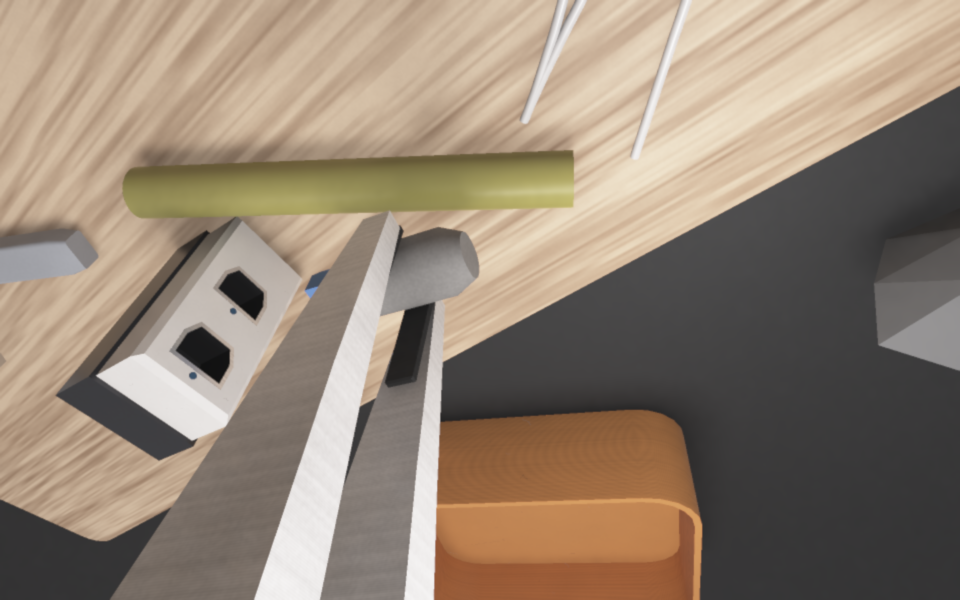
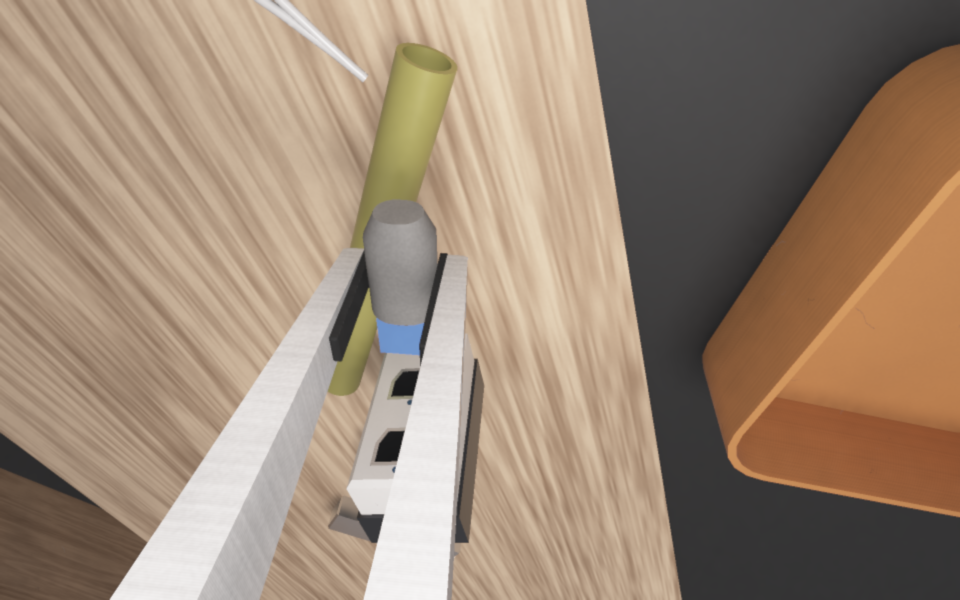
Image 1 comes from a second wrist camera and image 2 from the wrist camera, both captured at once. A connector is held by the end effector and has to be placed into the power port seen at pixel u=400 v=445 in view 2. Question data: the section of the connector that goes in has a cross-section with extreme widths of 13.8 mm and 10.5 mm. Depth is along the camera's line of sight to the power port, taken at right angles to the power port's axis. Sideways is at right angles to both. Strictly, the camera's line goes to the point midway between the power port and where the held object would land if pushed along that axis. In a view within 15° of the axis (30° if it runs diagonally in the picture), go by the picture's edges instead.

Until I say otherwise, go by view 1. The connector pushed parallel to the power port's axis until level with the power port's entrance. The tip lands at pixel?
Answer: [249, 335]

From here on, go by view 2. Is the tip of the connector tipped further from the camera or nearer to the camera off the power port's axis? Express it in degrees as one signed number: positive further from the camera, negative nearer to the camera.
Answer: +4

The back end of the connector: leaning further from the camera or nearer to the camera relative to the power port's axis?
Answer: nearer

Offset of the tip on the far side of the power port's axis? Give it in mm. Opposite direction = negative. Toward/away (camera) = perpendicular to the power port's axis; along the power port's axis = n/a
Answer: +8.7

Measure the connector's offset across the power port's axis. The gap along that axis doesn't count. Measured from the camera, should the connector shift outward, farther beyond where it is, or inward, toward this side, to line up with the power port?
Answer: Inward

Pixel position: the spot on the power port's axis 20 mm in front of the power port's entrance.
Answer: [382, 403]

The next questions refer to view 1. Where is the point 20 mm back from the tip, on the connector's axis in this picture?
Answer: [388, 278]

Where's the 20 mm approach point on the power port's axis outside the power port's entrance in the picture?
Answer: [257, 326]

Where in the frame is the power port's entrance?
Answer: [207, 352]

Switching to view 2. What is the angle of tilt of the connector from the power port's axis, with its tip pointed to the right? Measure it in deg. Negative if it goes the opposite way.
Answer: -10

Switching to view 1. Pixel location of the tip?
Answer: [324, 297]

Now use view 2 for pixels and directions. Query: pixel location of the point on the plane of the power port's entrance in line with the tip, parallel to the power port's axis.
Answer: [432, 409]

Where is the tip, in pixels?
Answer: [408, 341]

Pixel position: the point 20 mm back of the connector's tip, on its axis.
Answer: [404, 286]
